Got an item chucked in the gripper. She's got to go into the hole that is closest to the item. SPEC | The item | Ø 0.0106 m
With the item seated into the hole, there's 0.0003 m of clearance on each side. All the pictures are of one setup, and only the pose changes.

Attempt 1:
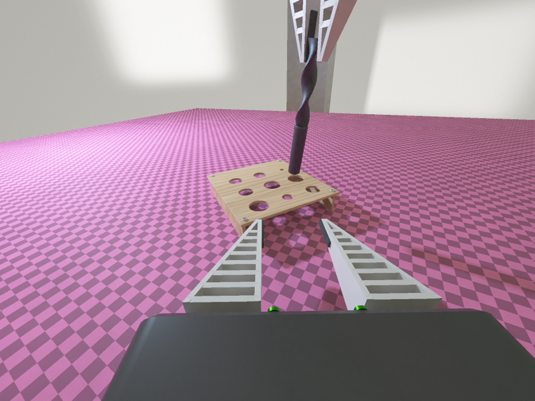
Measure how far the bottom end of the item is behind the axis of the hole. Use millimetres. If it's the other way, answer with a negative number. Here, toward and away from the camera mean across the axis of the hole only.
-1
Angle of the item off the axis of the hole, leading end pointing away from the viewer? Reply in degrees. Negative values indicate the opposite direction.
9.3
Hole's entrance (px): (287, 196)
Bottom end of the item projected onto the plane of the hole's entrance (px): (293, 197)
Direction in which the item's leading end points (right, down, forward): [-0.05, 0.76, 0.65]

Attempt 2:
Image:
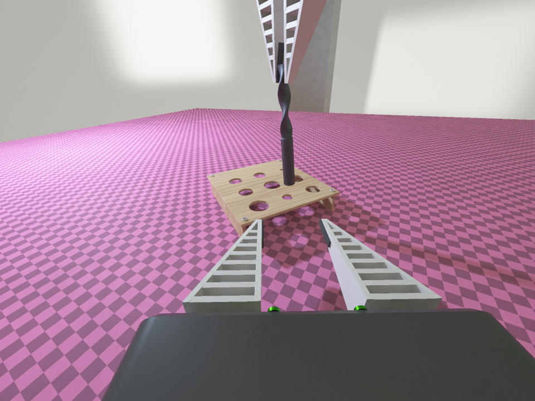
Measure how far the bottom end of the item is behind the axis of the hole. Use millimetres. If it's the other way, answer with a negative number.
0
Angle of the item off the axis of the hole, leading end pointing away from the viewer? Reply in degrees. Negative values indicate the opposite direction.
-5.8
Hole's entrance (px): (287, 196)
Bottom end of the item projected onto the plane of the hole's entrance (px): (289, 197)
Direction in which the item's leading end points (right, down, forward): [0.10, 0.90, 0.42]

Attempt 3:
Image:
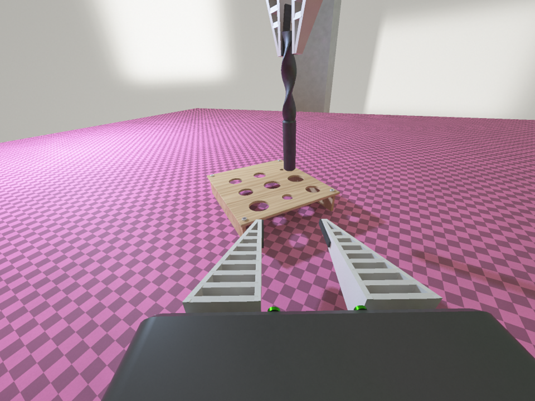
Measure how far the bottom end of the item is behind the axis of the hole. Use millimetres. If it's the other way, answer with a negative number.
-2
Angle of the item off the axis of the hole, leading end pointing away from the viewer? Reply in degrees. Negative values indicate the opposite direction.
7.2
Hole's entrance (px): (287, 196)
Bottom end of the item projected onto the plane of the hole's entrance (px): (289, 197)
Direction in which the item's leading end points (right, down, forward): [0.07, 0.79, 0.61]

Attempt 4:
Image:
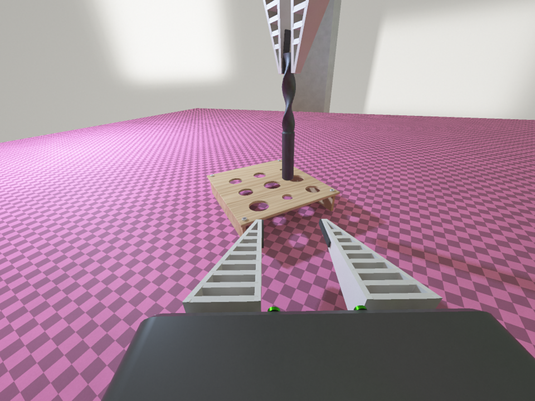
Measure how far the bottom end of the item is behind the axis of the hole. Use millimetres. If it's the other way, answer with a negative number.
0
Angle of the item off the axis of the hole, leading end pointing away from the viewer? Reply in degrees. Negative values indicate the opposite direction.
0.0
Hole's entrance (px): (287, 196)
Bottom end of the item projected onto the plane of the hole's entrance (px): (287, 196)
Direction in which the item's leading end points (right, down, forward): [0.04, 0.86, 0.51]

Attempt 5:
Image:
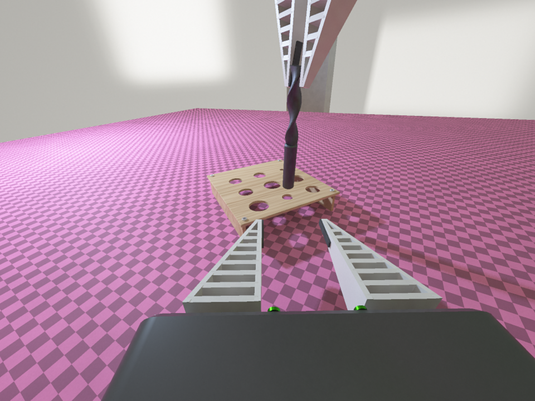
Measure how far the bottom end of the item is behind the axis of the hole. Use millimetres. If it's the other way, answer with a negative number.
-2
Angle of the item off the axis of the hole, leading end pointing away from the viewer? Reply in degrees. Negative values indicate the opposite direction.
9.6
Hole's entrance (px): (287, 196)
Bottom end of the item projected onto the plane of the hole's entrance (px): (287, 198)
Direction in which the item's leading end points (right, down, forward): [0.01, 0.76, 0.65]
